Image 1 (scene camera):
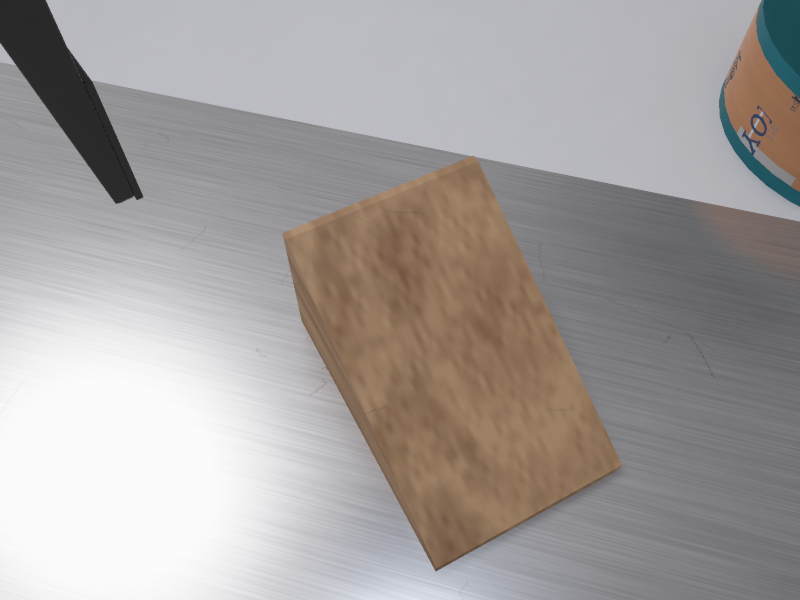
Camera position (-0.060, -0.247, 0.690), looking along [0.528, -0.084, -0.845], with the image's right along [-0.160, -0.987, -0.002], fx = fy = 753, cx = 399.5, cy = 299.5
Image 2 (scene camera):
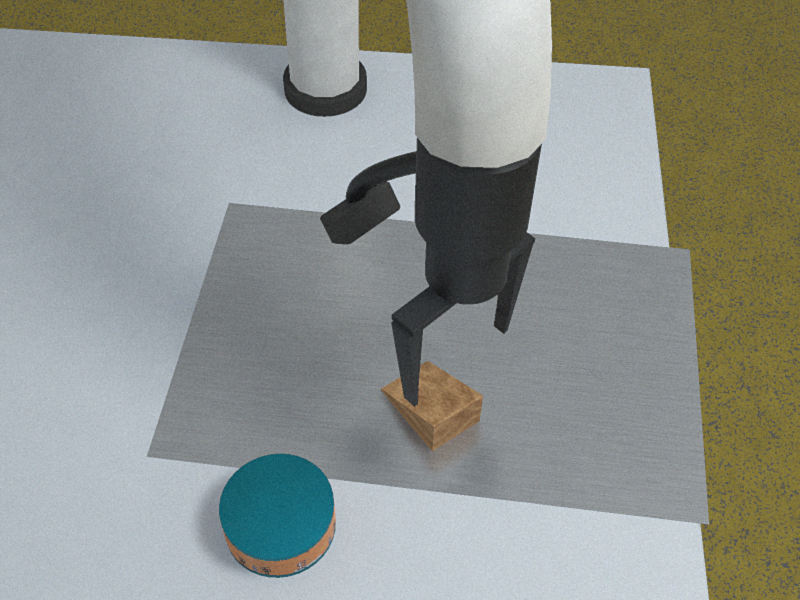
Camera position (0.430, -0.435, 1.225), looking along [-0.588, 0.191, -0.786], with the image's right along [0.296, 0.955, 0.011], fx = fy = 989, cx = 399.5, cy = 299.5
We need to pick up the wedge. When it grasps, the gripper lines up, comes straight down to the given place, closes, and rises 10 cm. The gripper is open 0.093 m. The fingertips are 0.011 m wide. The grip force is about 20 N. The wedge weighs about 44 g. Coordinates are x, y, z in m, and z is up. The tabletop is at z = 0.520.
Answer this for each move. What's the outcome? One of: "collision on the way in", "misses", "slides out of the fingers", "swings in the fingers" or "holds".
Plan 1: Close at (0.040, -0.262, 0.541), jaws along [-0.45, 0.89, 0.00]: holds
